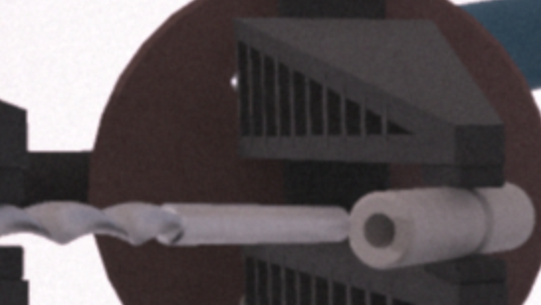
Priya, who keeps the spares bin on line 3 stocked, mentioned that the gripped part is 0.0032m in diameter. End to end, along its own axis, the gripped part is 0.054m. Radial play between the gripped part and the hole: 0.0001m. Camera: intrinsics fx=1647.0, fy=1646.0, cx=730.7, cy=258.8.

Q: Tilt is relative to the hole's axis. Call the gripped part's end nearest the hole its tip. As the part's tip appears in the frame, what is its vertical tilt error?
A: Tip tilted down

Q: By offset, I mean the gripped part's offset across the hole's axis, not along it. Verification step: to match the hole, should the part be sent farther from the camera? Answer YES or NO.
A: NO

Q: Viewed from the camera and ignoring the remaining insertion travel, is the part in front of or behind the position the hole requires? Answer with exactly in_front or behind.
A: behind

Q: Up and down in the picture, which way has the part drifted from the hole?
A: Up

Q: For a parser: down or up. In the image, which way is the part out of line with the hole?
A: up
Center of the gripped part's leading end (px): (337, 224)
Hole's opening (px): (379, 230)
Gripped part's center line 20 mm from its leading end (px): (200, 224)
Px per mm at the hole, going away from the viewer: 9.5
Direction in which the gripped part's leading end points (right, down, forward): [0.32, -0.02, 0.95]
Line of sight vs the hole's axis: 31°
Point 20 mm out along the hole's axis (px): (250, 245)
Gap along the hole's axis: 3.0 mm
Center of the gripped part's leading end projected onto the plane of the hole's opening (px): (355, 222)
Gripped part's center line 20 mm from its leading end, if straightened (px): (201, 238)
